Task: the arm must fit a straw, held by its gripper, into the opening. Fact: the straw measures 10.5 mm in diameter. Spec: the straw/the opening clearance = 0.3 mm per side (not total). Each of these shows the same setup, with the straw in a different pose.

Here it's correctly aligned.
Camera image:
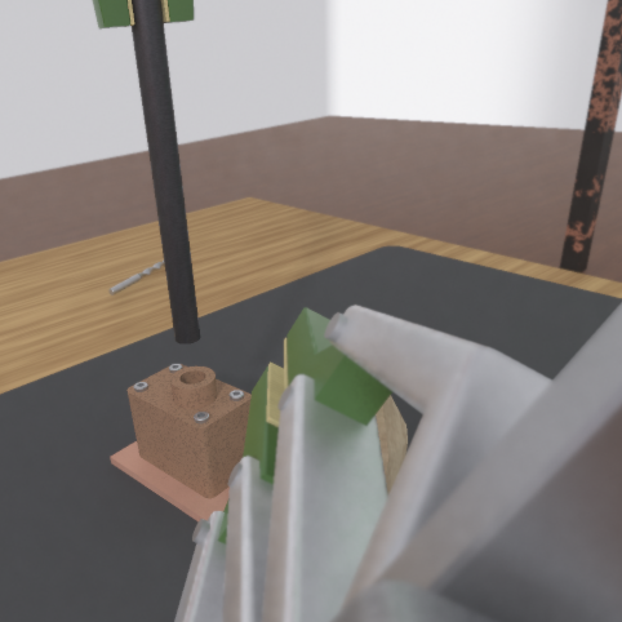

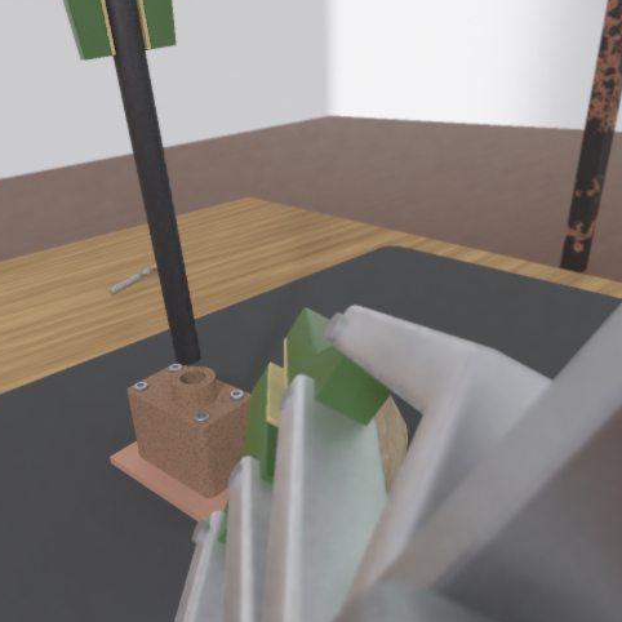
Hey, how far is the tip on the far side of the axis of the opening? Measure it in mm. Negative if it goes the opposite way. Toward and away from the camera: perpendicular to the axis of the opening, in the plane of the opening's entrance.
-3.7
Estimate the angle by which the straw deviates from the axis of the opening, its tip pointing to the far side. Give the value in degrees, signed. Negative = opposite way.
1
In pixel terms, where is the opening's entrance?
(192, 377)
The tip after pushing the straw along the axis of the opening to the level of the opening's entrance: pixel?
(191, 381)
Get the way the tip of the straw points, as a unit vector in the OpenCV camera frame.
[0.14, 0.87, 0.48]

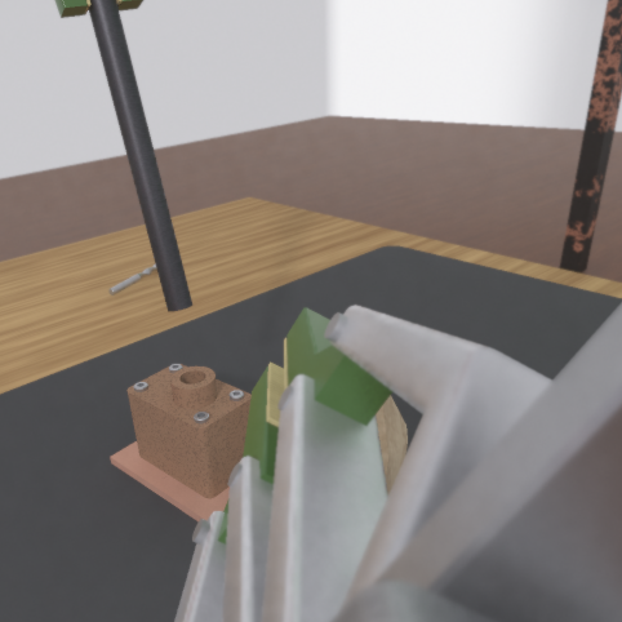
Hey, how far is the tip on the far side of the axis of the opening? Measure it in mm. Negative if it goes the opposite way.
6.0
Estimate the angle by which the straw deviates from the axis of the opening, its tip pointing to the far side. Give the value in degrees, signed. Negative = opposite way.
-13
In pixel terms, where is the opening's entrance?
(192, 377)
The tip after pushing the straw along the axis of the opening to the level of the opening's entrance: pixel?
(188, 370)
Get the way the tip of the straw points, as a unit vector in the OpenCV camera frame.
[0.23, 0.94, 0.25]

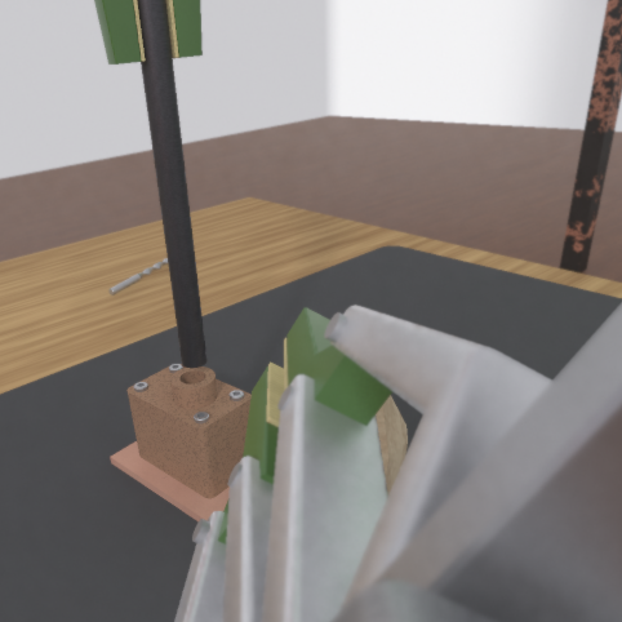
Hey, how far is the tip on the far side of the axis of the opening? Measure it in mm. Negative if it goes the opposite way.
-1.6
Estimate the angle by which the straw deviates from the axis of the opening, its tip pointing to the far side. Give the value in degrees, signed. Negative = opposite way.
0
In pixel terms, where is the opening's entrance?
(192, 377)
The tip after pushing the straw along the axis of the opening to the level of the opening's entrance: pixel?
(196, 378)
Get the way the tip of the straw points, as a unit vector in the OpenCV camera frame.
[0.08, 0.88, 0.46]
